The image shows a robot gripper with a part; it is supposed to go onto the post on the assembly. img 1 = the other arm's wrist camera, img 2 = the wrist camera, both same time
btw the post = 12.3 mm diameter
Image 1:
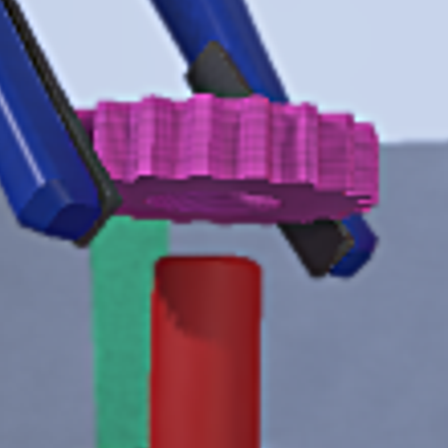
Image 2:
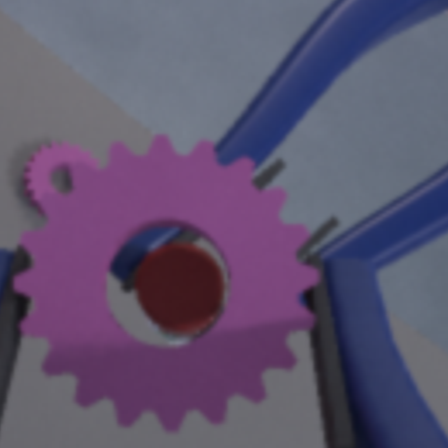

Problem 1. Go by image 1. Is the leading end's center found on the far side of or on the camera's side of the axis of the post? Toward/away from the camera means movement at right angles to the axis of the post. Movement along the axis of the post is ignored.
far side

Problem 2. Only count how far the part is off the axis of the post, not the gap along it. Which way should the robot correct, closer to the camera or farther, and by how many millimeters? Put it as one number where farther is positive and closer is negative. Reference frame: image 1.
-1.5 mm

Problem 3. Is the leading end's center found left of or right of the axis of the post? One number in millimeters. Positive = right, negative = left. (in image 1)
+0.6

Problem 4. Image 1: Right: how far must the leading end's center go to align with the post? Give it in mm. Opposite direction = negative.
-0.6
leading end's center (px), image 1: (214, 203)
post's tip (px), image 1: (207, 258)
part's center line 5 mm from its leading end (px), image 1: (215, 160)
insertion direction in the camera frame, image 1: [-0.01, 0.96, -0.28]
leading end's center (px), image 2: (167, 286)
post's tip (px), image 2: (179, 285)
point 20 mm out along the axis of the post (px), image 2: (177, 274)
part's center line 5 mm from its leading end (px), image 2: (166, 284)
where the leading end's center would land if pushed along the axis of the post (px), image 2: (168, 290)
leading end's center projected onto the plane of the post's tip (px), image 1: (212, 260)

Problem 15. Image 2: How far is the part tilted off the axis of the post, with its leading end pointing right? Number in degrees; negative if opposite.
0
